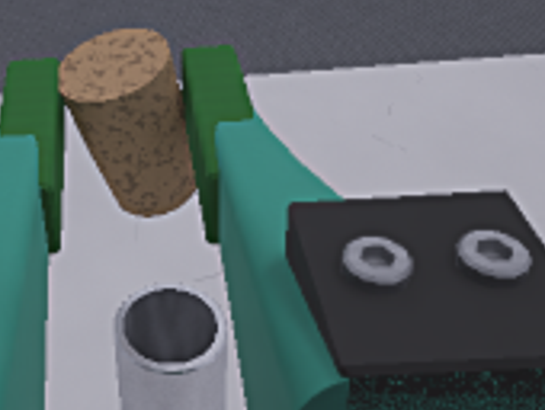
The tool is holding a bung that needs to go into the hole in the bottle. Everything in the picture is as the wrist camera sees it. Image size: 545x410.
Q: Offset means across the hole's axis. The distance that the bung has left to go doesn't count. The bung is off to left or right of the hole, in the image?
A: Left
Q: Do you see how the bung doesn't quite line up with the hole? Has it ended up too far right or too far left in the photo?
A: It's ended up too far left.
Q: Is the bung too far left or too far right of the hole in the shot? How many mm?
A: Left, 1.3 mm
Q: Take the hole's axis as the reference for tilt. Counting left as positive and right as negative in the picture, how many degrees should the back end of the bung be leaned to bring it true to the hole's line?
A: -13.3°
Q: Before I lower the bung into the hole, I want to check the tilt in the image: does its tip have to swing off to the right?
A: No
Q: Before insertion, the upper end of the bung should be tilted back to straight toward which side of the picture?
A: Right
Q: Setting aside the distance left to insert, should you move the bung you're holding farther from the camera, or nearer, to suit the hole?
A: Nearer
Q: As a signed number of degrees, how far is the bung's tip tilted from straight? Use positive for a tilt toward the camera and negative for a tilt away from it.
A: -2.5°
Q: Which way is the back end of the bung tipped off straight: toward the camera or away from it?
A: The back end is tipped toward the camera.
